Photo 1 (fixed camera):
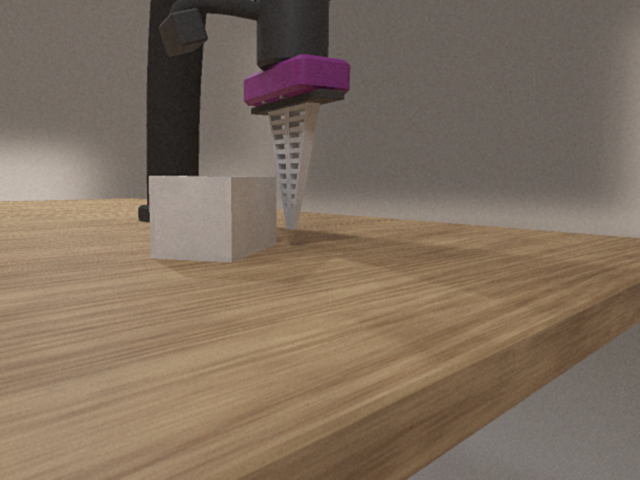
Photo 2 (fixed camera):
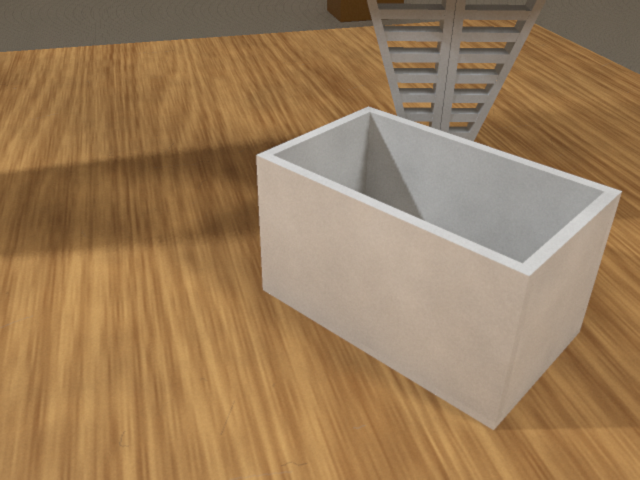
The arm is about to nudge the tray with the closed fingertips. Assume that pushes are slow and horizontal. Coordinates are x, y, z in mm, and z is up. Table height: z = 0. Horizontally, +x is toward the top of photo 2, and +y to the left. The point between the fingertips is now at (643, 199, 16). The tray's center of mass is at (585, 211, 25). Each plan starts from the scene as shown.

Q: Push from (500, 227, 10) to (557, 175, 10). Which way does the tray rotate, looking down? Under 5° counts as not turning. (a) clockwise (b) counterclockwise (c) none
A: b

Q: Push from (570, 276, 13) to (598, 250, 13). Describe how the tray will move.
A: It slides, and turns clockwise by about 20° (seen from above).

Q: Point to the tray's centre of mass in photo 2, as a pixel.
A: (421, 257)

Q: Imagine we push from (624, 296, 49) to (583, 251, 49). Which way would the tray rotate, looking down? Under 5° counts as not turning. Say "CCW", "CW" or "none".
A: CCW

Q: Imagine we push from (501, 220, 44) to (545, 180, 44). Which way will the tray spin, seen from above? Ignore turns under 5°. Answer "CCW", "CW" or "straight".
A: CCW
